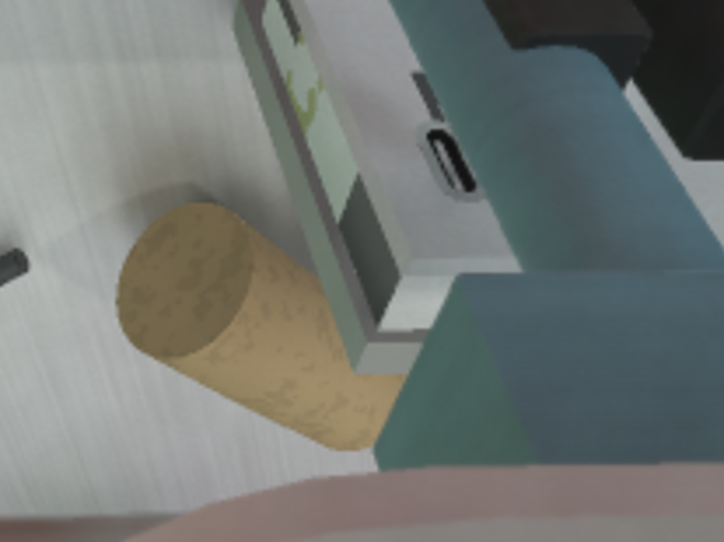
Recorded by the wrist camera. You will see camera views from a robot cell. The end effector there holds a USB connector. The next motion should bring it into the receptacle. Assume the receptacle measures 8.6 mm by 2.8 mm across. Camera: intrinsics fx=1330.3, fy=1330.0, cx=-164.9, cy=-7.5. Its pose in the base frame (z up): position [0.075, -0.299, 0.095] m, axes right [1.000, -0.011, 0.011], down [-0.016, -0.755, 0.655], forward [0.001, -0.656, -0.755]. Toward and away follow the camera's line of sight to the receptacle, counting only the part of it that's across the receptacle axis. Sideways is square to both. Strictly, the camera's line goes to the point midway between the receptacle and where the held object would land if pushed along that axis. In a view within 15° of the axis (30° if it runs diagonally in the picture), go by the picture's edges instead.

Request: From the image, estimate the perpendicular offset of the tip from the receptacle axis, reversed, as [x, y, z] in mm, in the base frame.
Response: [0.0, 0.0, 0.1]
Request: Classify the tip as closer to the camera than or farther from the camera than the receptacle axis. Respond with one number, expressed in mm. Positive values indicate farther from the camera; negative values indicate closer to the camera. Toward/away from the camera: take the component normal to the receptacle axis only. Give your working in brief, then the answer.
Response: Tip at (462, 133), receptacle at (451, 160)
Gap along the axis ≈ 3.9 mm
Pushed straight in, it lands at (450, 159)
Its miss has a component of 0.7 px farther from the camera
Scale that way ≈ 6.75 px/mm
Offset = 0.7 / 6.75 = 0.1 mm
Answer: 0.1
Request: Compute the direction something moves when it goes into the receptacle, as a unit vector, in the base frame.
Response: [-0.01, -1.00, 0.00]
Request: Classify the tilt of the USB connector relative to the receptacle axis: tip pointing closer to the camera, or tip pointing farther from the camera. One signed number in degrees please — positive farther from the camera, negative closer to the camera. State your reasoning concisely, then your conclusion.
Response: If it were straight, the USB connector would be seen about 48° from end-on
It's seen about 48° from end-on
Its rear end leans 48 - 48 = 0°
Answer: 0
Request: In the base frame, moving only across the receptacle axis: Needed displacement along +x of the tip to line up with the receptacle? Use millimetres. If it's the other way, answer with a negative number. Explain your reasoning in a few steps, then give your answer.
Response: Move right ≈ 0.1 mm, along [0.82, -0.01, 0.57]
Move farther from the camera ≈ -0.1 mm, along [0.57, 0.00, -0.82]
x: 0.1 × 0.82 + -0.1 × 0.57 = 0.0 mm
Answer: 0.0
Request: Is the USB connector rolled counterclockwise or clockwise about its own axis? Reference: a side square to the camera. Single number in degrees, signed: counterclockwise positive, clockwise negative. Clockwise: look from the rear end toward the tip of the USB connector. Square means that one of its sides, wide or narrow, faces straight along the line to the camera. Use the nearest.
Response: 35
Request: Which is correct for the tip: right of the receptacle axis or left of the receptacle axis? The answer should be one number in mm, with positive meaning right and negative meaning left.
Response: -0.1
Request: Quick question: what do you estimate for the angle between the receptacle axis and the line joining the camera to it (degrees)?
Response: 47
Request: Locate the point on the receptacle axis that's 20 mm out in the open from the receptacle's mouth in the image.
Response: (517, 12)
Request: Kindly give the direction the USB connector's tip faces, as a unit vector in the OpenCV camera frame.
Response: [0.00, 0.75, 0.66]
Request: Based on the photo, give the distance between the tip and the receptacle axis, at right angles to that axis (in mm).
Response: 0.1
